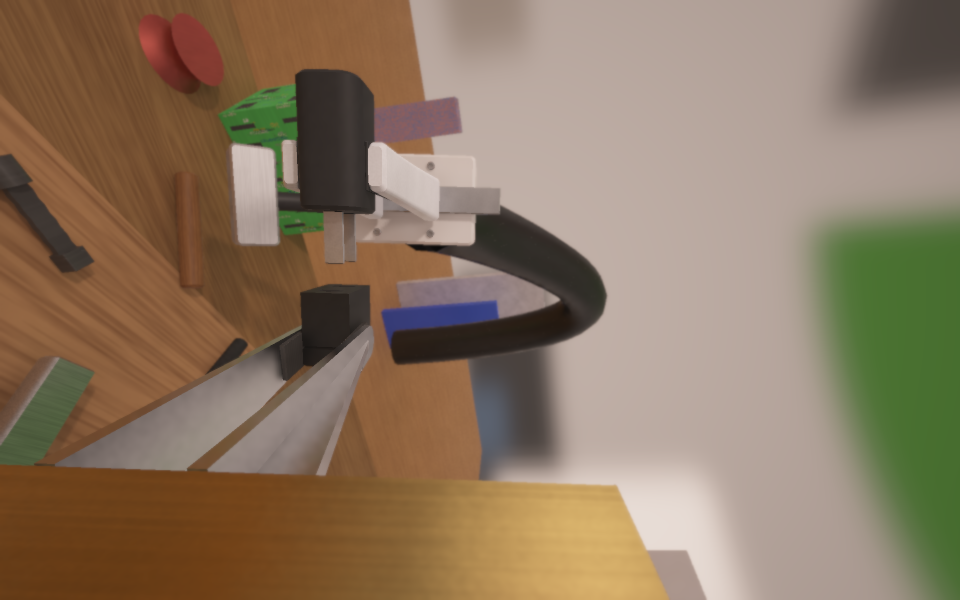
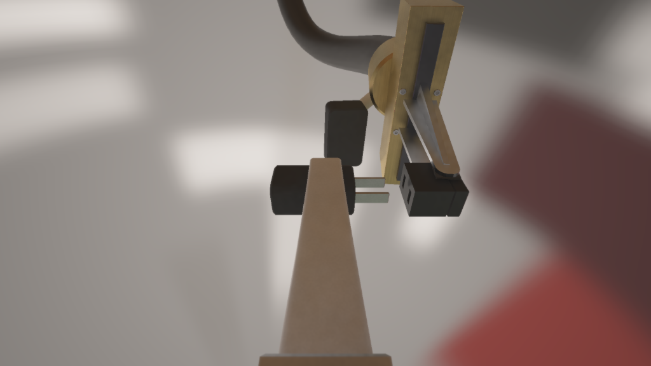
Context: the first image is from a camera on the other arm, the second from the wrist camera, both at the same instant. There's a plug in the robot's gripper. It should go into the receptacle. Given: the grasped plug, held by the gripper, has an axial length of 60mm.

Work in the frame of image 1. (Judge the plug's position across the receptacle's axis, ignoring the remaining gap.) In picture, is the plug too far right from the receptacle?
Yes
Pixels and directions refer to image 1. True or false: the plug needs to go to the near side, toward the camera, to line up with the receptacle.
False
